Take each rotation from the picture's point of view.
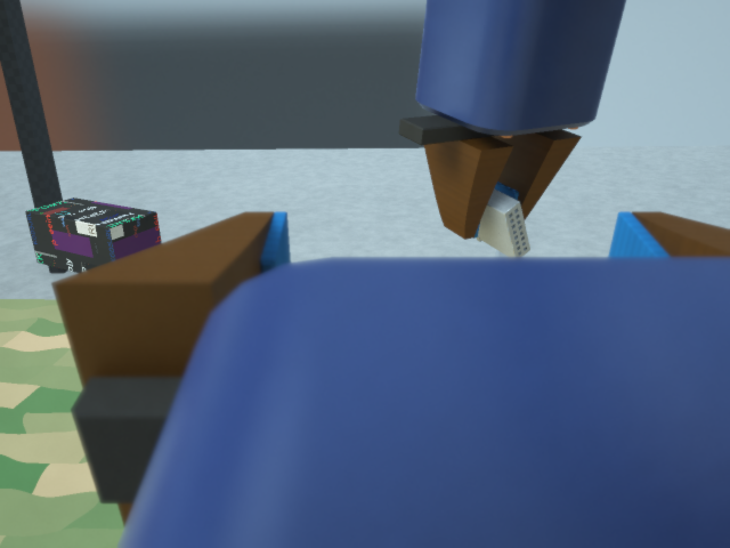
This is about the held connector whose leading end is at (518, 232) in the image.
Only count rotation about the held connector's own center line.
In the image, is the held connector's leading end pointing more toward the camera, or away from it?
Toward
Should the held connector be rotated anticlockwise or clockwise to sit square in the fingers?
Clockwise
